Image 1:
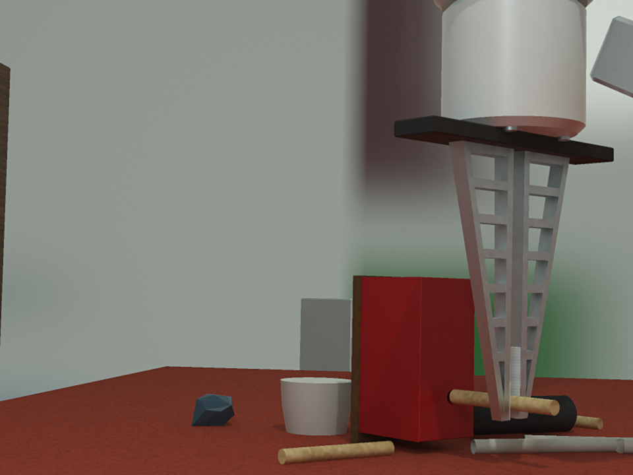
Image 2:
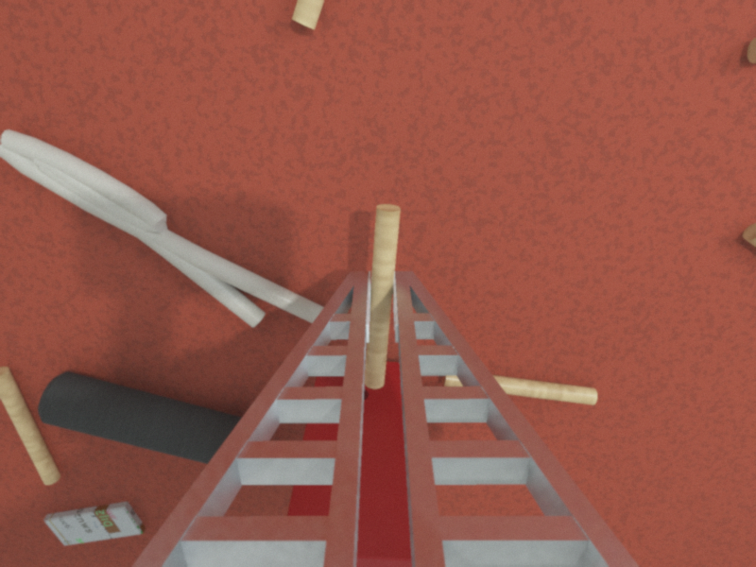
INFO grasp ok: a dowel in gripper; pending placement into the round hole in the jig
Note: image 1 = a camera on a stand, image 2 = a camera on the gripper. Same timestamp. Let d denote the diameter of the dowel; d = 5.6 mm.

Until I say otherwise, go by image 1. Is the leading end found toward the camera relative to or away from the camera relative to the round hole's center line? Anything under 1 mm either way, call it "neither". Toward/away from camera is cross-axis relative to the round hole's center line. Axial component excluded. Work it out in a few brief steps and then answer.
Image 1: leading end at [454, 396], round hole at [452, 397]
Image 2: leading end at [374, 382], round hole at [358, 394]
Let g be the gap along the axis, d the offset away from image 1's camera, and s the offset downward in image 1
s ≈ -0.5 mm
In image 1 it looks 0.9 mm out along the axis: 0.72 g + 0.7 d = 0.9
In image 2 it looks 4.2 mm across the axis (right is positive): -0.99 d + 0.13 s = 4.2
Solving: g = 5.4 mm, d = -4.3 mm
=> Toward
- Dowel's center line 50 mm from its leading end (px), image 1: [552, 407]
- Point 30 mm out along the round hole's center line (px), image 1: [507, 403]
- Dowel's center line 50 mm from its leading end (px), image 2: [388, 212]
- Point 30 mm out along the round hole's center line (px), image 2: [364, 303]
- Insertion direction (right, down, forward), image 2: [-0.07, 0.89, 0.46]
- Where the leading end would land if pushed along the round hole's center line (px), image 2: [372, 397]
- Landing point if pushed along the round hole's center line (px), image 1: [444, 395]
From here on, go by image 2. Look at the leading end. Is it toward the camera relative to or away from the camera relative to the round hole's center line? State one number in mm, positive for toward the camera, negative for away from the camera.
+1.0
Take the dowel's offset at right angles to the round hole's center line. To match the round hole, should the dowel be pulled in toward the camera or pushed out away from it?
Pushed out
